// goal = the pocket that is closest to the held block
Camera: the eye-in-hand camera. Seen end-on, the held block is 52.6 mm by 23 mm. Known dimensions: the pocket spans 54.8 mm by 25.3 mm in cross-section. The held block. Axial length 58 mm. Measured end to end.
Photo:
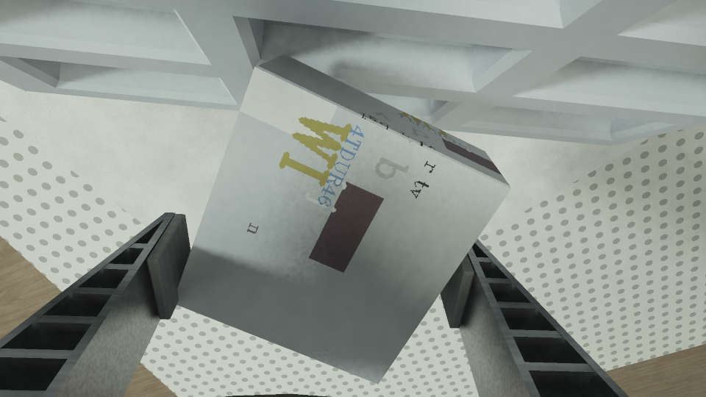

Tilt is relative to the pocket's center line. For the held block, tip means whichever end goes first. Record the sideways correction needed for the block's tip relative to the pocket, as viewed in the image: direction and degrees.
Left, 22°
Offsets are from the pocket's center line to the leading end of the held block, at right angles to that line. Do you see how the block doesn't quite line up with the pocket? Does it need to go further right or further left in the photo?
It needs to go further left.
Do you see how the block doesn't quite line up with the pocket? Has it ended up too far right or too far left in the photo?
It's ended up too far right.
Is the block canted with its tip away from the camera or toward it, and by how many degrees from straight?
Tip toward the camera, 26°
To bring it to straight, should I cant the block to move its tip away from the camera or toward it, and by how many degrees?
Tip away from the camera, 26°
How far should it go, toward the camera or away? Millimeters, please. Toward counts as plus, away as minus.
-7 mm
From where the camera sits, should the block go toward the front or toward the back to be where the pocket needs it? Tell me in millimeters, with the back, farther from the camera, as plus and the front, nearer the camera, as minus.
+7 mm
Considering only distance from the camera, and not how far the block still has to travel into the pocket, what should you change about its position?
Move it farther from the camera
